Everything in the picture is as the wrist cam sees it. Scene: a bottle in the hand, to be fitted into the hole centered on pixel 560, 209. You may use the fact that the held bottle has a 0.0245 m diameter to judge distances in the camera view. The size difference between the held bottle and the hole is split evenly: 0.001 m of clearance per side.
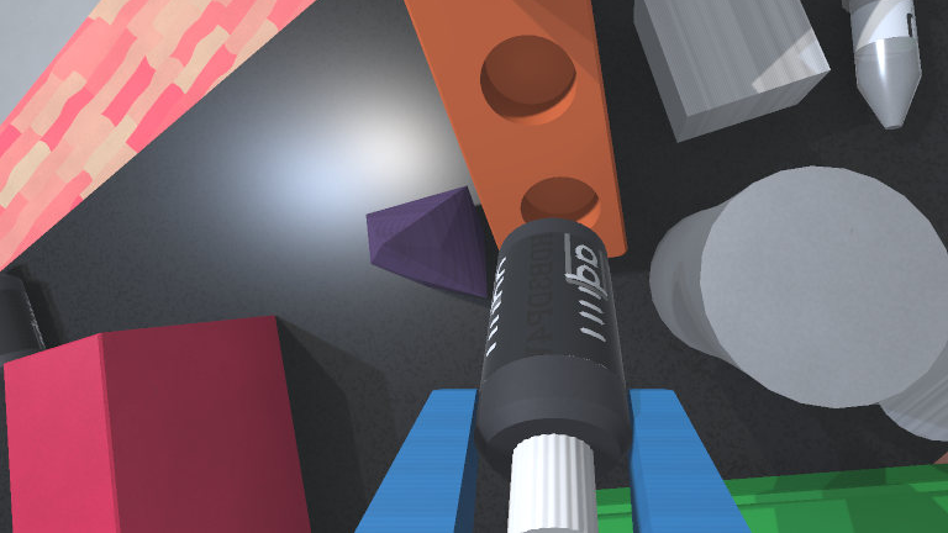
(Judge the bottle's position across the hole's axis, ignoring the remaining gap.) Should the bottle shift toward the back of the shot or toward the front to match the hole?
Toward the back

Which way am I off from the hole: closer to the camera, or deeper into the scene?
Closer to the camera.

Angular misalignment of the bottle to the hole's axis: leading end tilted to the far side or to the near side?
far side

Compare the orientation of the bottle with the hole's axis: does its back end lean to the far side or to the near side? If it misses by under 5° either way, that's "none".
none

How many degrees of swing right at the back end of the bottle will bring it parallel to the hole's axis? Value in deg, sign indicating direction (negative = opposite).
0

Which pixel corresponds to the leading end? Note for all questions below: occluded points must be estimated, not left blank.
[553, 255]

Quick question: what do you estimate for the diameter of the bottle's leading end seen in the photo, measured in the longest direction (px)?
90 px

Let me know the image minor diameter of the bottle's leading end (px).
67 px

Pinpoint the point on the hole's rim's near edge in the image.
[560, 176]

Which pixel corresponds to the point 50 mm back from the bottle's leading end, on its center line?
[553, 487]

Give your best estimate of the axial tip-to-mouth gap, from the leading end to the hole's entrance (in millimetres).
44.8 mm

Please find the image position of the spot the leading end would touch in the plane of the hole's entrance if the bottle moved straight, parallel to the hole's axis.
[552, 149]
